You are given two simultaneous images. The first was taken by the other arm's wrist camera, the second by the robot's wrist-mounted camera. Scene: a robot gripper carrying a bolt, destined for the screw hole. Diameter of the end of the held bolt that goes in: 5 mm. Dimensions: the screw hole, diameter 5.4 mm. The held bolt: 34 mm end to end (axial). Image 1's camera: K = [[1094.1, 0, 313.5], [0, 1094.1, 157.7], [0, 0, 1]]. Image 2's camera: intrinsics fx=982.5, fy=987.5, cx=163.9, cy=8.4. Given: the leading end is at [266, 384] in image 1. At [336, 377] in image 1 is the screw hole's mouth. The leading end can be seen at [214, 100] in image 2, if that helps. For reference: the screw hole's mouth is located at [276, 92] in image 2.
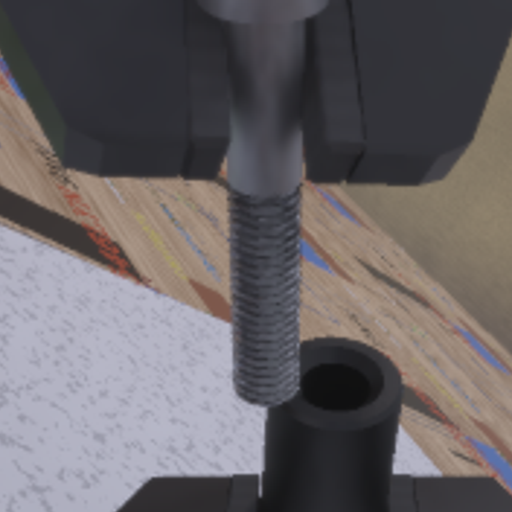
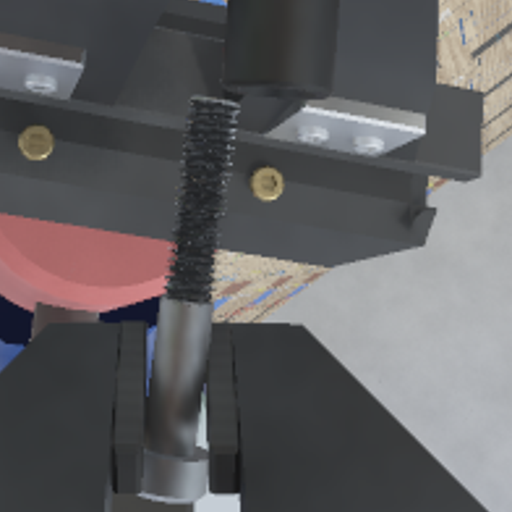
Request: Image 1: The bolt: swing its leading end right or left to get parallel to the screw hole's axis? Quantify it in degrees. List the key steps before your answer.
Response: Leading end at [266, 384]
20 mm back along its center line: [264, 150]
If it were straight, that would be at [279, 148]
The difference has a component of 14.9 px left
At about 15.69 px/mm, that's 14.9 / 15.69 = 0.9 mm
Its back end leans asin(0.9 / 20) = 3° that way, so its leading end points right
Final answer: Left, 3 degrees
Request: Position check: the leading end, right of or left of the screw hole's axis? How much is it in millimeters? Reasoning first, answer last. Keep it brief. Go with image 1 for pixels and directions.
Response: Leading end at [266, 384], screw hole at [336, 377]
Gap along the axis ≈ 1.0 mm
Pushed straight in, it lands at [265, 395]
Its miss has a component of 69.0 px left
Scale that way ≈ 13.4 px/mm
Offset = 69.0 / 13.4 = 5.1 mm
Final answer: Left, 5.1 mm
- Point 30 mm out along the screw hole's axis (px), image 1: [372, 8]
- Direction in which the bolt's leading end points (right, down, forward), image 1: [-0.02, 0.85, 0.52]
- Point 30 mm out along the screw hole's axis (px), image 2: [252, 441]
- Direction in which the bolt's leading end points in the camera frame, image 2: [0.14, -0.97, 0.19]
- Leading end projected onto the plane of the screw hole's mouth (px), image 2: [215, 89]
